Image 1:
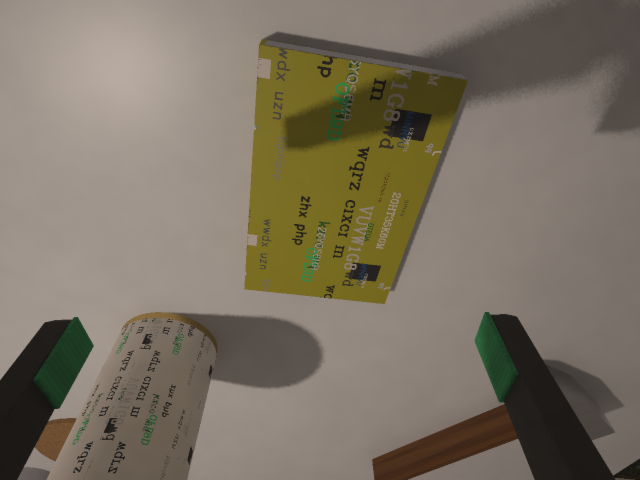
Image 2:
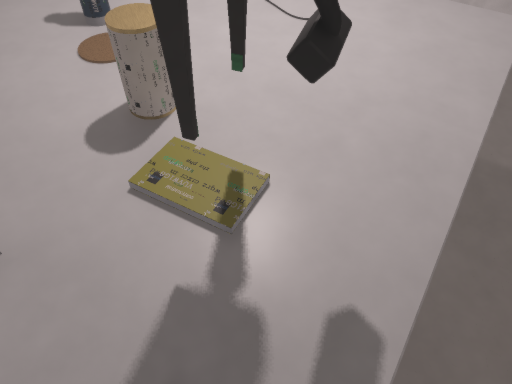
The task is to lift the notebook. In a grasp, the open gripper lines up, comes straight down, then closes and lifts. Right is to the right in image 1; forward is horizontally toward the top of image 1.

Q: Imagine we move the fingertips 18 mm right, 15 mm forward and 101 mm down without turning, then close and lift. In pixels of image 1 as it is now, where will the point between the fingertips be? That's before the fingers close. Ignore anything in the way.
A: (336, 131)

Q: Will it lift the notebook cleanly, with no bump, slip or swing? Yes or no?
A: Yes

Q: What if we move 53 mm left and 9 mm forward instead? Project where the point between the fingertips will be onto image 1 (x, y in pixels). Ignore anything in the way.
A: (72, 308)
